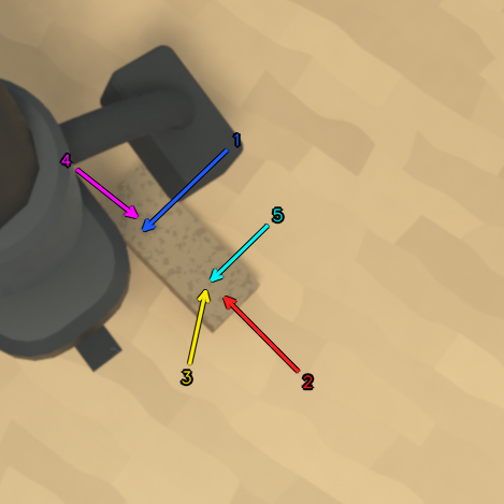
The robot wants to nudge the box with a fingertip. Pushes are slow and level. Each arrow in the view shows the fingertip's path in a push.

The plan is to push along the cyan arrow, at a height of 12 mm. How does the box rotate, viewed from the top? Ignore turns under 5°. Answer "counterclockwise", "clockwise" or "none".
clockwise
